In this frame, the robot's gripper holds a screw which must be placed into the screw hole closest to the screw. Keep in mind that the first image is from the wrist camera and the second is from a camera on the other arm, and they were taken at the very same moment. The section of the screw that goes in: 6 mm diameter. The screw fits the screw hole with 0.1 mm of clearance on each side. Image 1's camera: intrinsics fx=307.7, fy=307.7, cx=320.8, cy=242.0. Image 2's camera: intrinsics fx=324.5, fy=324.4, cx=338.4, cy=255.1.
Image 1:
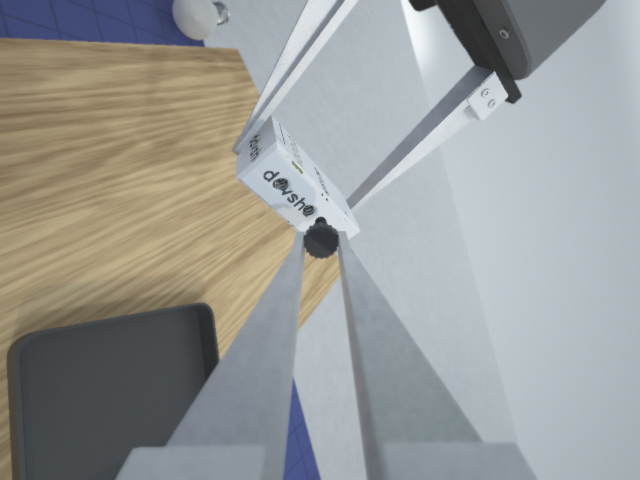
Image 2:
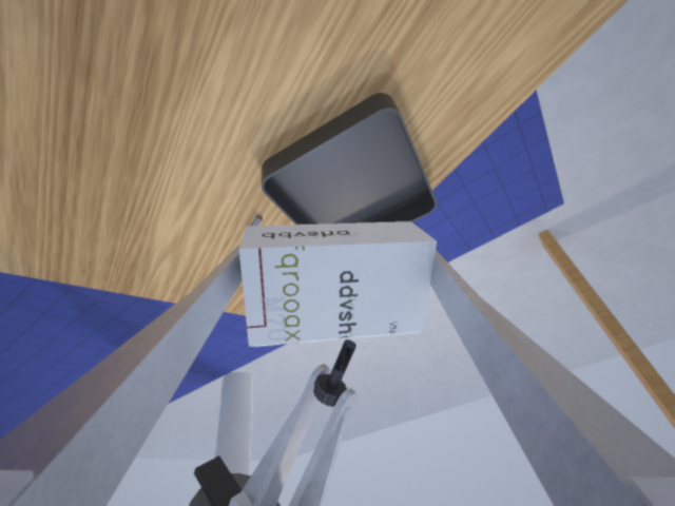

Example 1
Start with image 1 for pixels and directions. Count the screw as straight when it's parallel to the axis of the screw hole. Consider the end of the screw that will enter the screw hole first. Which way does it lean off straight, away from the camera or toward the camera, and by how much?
Away from the camera, 20°
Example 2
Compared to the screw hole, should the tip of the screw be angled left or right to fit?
Left.
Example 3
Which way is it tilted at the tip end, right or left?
right
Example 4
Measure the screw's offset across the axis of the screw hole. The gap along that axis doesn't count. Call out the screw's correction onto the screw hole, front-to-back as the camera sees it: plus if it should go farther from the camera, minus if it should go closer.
-2.3 mm
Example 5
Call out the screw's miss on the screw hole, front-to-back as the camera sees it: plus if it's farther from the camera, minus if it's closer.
+2.3 mm
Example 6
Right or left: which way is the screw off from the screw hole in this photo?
It's off to the right.
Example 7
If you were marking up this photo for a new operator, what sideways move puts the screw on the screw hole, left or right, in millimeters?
Left, 4.1 mm
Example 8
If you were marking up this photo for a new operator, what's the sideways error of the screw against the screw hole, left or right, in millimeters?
Right, 4.1 mm
